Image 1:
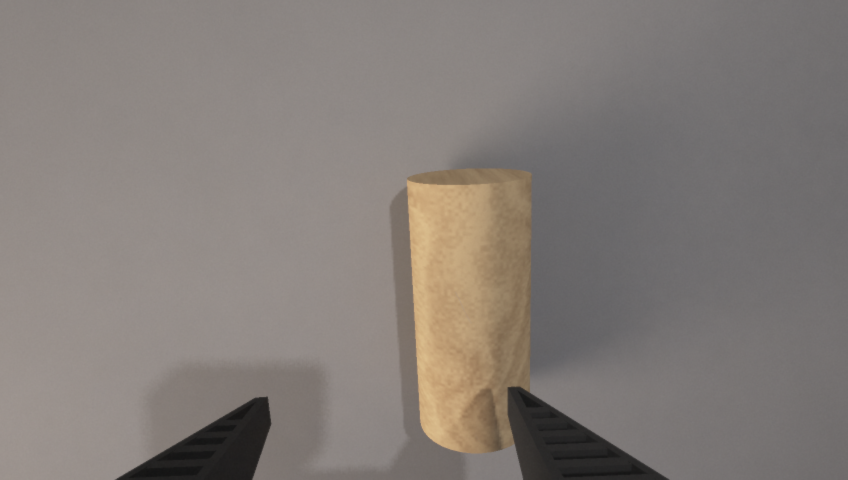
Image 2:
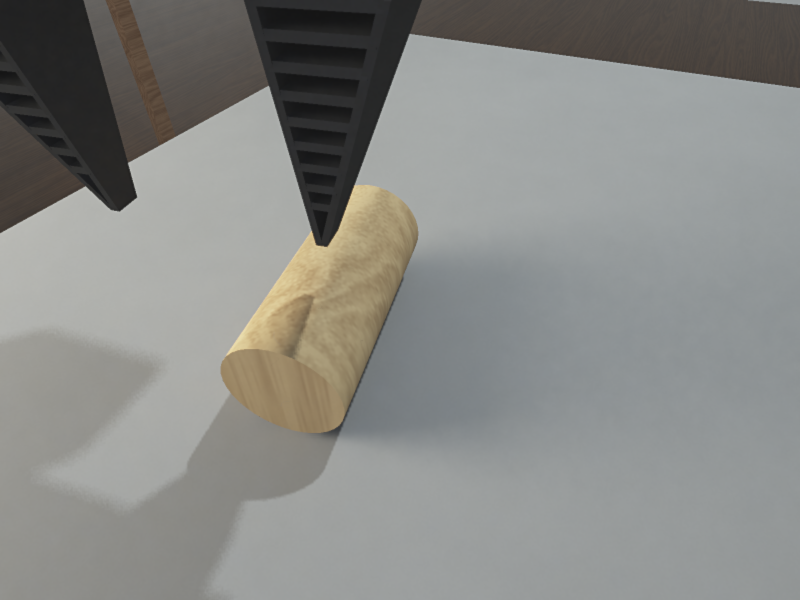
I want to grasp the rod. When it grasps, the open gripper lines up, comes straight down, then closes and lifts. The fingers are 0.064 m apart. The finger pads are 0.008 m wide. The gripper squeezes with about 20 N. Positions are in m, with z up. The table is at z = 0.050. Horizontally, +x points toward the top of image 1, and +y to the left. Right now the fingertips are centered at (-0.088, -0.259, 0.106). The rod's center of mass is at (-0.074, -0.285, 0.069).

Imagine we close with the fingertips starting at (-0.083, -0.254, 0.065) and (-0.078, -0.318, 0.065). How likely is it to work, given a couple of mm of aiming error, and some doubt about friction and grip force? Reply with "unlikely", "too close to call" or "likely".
likely
